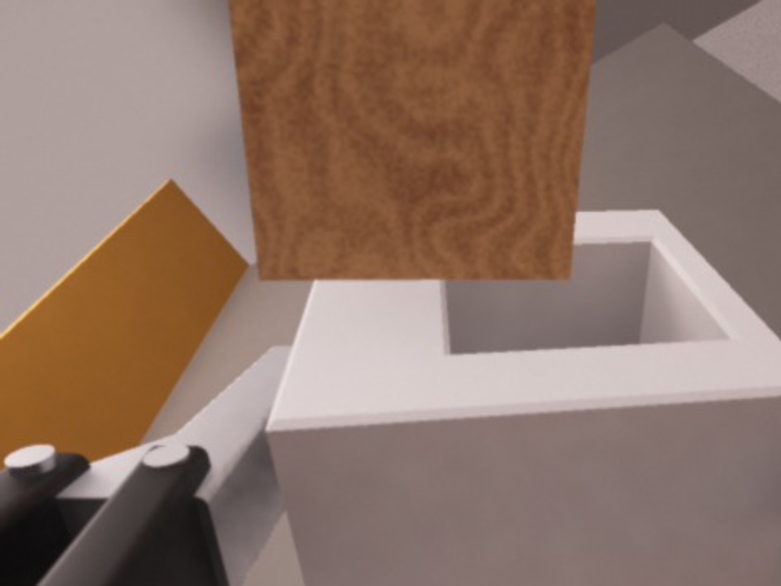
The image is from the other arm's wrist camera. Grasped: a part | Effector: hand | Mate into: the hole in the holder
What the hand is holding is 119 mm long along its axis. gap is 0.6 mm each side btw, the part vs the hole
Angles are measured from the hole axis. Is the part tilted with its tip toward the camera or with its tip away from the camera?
It's tilted 8° with its tip toward the camera.

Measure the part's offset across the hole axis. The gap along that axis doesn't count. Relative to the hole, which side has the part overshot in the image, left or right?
Left

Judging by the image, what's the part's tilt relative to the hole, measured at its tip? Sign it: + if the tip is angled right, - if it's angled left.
-3°

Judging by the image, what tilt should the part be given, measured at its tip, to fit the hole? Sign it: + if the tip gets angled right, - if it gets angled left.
3°

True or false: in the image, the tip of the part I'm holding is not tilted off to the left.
False

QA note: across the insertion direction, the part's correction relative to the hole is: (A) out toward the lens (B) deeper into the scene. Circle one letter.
B

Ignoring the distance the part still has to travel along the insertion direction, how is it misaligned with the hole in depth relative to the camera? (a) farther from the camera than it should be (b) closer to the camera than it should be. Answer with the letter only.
b
